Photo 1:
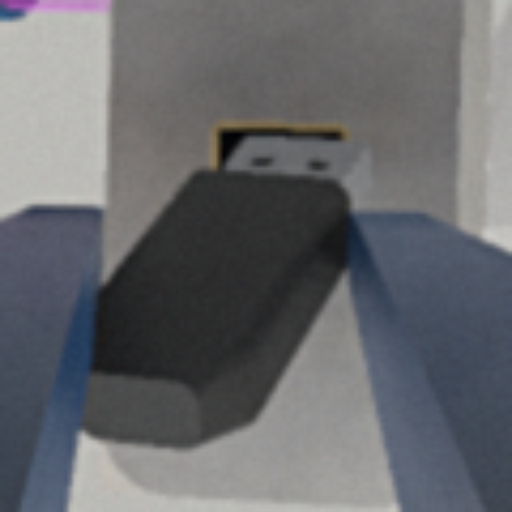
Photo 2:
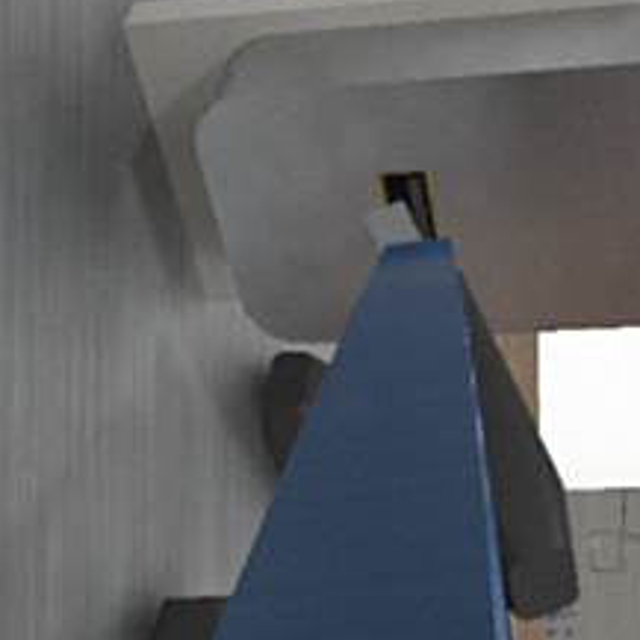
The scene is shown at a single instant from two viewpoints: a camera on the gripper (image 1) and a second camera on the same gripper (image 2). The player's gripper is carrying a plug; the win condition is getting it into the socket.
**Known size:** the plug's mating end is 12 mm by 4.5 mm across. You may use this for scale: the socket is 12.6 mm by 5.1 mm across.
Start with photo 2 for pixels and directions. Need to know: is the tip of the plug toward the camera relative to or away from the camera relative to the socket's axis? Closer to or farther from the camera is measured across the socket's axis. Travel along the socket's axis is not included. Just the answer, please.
Toward

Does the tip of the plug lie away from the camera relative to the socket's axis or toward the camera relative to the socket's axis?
Toward

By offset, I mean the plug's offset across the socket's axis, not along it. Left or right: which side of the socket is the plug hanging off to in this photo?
left

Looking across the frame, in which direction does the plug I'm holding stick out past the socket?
To the left.

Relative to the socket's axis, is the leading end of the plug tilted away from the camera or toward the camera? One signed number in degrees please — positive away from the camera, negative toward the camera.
-4

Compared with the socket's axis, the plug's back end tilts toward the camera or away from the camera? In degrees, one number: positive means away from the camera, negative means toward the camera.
4

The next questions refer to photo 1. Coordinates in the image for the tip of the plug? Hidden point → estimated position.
(310, 159)

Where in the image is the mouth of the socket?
(280, 154)

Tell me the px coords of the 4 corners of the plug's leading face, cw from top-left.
(247, 134), (370, 141), (373, 185), (251, 177)

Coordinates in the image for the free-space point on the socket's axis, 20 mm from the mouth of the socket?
(257, 163)

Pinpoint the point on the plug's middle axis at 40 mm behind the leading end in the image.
(160, 376)

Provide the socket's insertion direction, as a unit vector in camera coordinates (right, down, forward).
[0.15, -0.03, 0.99]

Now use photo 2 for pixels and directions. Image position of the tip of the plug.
(392, 245)

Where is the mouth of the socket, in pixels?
(411, 219)

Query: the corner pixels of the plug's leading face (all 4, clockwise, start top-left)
(361, 213), (402, 199), (421, 276), (382, 290)

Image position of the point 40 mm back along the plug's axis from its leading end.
(523, 538)

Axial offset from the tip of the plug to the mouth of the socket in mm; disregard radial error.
10.8 mm

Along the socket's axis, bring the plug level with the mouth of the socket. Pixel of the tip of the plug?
(405, 190)

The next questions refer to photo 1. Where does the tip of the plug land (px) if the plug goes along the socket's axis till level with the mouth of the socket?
(319, 154)

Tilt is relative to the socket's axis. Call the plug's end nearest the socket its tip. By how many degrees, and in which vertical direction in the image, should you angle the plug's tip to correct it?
23° down

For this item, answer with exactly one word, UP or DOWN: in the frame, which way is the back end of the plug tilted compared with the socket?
DOWN
